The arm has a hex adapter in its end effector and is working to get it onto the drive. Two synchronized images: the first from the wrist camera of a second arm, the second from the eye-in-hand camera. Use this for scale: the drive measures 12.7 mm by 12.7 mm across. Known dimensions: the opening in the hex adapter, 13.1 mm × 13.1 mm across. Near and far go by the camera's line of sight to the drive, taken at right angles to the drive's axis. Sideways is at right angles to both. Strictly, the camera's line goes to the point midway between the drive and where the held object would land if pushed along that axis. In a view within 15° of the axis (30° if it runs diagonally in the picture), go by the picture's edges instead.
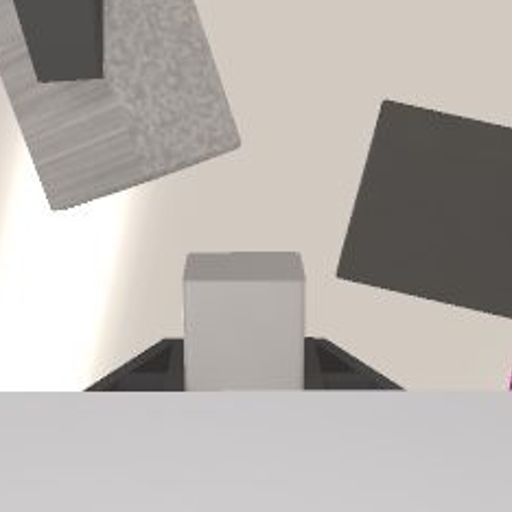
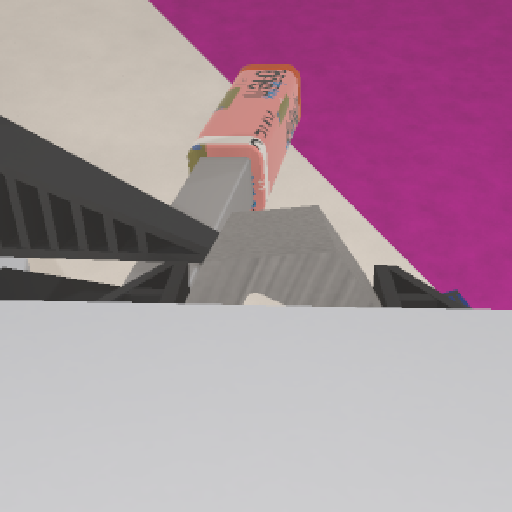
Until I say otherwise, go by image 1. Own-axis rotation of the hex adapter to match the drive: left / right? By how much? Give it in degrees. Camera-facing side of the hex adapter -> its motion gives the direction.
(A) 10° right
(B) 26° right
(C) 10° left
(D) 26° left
B
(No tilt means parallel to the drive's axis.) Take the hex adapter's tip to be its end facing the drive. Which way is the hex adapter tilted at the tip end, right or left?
Right
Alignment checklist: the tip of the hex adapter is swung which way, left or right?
right
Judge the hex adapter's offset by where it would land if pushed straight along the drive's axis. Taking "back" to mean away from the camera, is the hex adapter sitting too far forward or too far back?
too far back
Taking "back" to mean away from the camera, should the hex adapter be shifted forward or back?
forward
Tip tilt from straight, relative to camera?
10° toward the camera.
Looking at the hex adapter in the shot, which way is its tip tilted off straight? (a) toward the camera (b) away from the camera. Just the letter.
a
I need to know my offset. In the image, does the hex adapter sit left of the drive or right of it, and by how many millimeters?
Left of it, 10.7 mm
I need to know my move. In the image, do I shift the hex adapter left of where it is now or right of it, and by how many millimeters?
Right of it, 10.7 mm
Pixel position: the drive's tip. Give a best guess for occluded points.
(243, 266)
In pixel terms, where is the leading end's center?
(149, 179)
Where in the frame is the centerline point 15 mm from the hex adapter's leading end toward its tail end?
(108, 63)
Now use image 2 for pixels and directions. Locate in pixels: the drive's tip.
(155, 321)
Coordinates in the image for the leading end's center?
(281, 282)
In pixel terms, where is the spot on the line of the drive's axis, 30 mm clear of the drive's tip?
(102, 425)
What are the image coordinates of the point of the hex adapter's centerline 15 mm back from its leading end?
(280, 301)
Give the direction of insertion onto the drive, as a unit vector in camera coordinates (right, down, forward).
[0.15, -0.53, 0.84]
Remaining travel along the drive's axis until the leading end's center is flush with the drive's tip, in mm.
5.1 mm
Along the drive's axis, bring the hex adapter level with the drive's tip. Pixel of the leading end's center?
(285, 267)
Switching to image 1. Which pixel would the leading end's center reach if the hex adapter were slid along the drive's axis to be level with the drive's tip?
(151, 218)
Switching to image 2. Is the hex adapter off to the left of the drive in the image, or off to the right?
It's off to the right.
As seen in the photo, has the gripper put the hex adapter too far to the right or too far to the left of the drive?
It has put it too far to the right.
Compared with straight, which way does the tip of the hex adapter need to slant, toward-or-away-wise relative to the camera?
Toward the camera
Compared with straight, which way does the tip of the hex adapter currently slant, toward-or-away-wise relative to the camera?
Away from the camera
